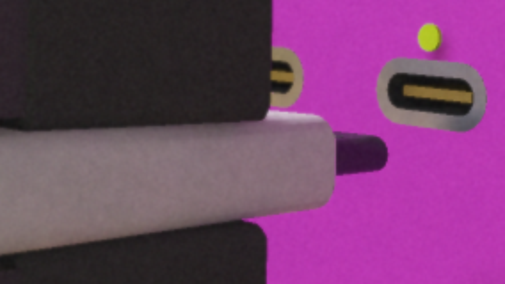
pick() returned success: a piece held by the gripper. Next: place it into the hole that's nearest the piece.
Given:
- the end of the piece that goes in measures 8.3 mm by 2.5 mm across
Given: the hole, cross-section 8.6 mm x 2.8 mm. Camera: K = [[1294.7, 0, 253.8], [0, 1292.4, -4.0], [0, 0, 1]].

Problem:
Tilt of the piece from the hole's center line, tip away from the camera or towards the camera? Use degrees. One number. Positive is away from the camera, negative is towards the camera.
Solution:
+6
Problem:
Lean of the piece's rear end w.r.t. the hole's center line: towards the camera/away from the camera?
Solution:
Towards
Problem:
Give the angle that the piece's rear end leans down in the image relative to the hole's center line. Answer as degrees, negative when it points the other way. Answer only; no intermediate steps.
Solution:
+1
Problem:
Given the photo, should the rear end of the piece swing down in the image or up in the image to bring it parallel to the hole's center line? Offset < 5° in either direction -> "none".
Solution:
none
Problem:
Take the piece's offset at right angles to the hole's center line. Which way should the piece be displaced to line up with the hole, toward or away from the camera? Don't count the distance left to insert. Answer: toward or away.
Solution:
toward
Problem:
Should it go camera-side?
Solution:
Yes.
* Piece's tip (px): [344, 149]
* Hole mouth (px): [429, 93]
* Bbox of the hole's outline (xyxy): [387, 72, 474, 116]
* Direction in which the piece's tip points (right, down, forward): [0.69, 0.02, 0.72]
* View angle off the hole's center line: 42°
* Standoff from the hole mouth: 7.3 mm
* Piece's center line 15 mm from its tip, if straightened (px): [175, 160]
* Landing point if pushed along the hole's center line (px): [413, 144]
